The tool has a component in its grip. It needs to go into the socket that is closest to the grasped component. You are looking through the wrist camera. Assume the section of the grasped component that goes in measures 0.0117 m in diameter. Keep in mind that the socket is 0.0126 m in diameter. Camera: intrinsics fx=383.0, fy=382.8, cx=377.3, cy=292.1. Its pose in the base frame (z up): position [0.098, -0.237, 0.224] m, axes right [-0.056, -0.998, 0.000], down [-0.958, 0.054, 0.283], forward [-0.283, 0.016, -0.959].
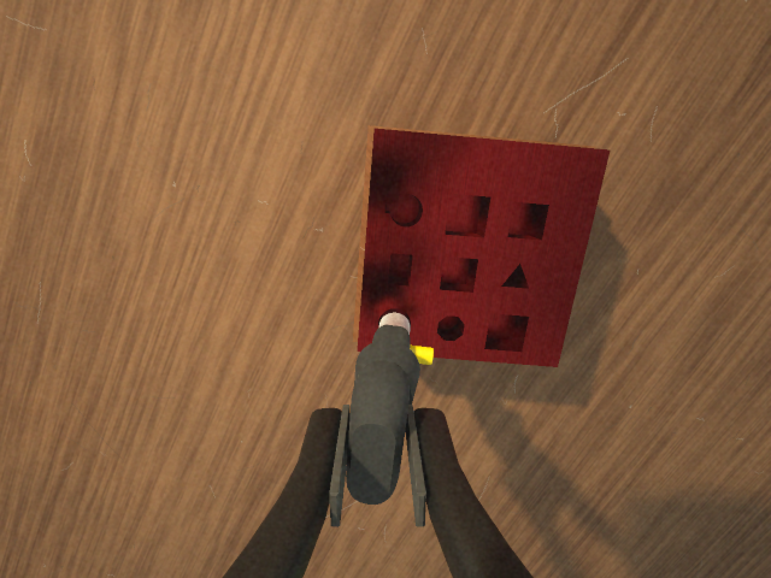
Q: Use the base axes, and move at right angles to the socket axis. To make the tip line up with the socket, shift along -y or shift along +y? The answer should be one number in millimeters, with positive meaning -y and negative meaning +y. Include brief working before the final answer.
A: Move right ≈ 0.0 mm, along [0.06, -1.00, 0.00]
Move to the far side ≈ 0.2 mm, along [-1.00, -0.06, 0.00]
y: 0.0 × -1.0 + 0.2 × -0.06 = 0.0 mm
Answer: 0.0
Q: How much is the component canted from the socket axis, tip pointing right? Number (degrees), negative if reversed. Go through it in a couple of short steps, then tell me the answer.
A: Tip at [394, 326]
50 mm back along its center line: [381, 408]
If it were straight, that would be at [403, 398]
The difference has a component of 23.3 px left
At about 3.92 px/mm, that's 23.3 / 3.92 = 5.9 mm
Its tail end leans asin(5.9 / 50) = 7° that way, so its tip points right
Answer: 7
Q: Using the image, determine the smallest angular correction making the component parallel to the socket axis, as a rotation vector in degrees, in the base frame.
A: [7, 3, 0]
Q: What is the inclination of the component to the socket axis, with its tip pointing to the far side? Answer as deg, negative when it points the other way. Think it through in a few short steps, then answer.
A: If it were straight, the component would be seen about 22° from end-on
It's seen about 25° from end-on
Its tail end leans 25 - 22 = 3° to the far side, so its tip points to the near side
Answer: -3
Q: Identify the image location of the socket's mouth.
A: [394, 324]
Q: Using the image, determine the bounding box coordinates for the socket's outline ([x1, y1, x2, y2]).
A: [378, 308, 410, 339]
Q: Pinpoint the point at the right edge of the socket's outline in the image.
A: [410, 322]
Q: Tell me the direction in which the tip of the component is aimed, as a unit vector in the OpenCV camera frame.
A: [0.11, -0.34, 0.93]
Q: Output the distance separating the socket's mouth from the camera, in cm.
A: 14.8 cm
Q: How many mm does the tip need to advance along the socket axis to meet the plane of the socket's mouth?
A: 2.8 mm
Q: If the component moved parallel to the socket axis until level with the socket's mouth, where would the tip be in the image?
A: [394, 323]
